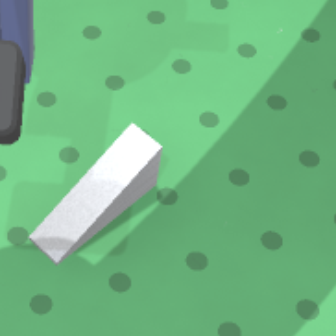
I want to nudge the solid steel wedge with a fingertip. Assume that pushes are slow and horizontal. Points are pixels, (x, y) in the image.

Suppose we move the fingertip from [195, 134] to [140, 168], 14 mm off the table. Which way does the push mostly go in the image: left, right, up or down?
left

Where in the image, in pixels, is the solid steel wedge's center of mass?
[108, 188]

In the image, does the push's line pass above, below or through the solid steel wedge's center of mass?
Through it

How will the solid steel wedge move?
It slides along with almost no turn.
